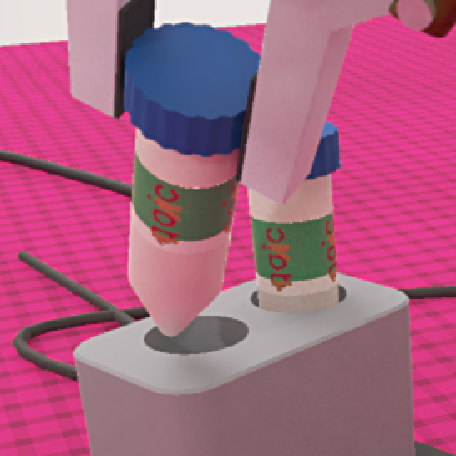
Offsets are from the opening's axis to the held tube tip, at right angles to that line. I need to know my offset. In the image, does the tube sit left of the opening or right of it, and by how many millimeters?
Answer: Left of it, 5 mm
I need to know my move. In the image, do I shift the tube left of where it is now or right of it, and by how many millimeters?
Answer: Right of it, 5 mm
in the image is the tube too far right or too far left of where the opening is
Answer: too far left
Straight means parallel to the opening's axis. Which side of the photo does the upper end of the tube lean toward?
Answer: The right.
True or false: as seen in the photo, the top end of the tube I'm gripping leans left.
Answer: False
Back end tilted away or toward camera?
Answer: toward
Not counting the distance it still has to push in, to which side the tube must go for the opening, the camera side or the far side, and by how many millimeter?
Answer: To the far side, 6 mm.
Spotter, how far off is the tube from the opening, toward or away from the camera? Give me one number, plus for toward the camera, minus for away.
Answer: +6 mm
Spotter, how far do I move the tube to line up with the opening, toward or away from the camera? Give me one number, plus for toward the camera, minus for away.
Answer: -6 mm
